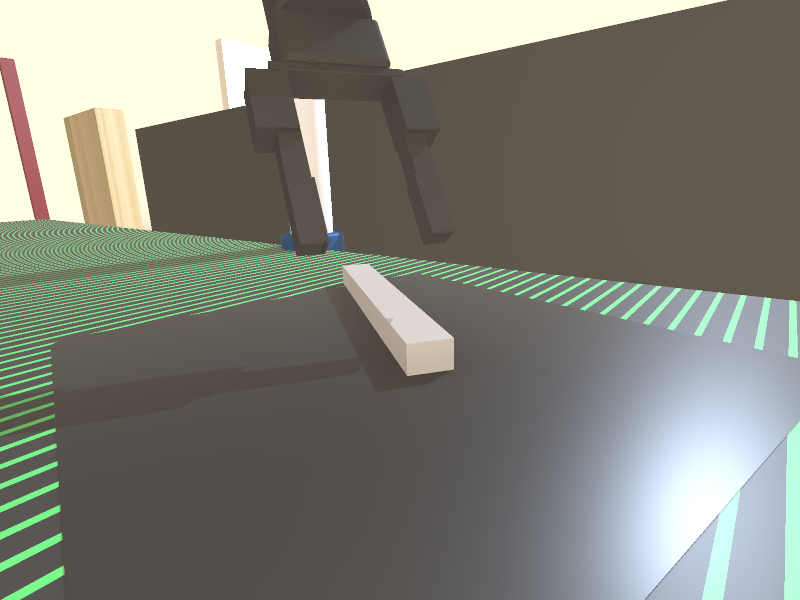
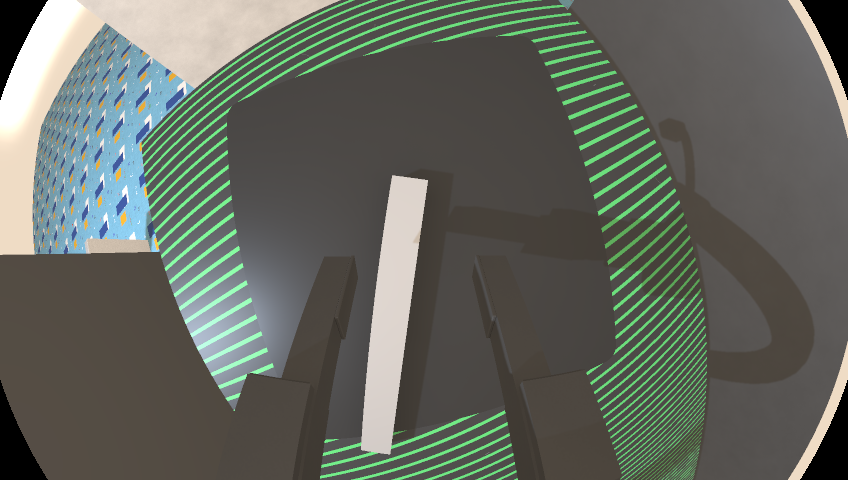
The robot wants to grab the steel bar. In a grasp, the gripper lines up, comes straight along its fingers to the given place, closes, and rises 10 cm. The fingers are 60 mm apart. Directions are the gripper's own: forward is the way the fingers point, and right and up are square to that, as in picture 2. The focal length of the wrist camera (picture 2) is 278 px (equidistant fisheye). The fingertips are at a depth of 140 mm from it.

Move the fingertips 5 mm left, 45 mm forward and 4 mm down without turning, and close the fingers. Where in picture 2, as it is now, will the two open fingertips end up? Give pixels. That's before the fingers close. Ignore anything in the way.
(360, 227) and (452, 227)

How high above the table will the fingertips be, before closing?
18 mm

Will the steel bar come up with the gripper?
No

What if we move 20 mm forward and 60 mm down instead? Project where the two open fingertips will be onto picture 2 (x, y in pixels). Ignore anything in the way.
(372, 314) and (458, 313)

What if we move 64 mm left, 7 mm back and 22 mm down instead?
(258, 301) and (352, 306)

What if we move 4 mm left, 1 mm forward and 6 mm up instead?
(347, 256) and (467, 256)

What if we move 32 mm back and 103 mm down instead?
(374, 405) and (459, 404)
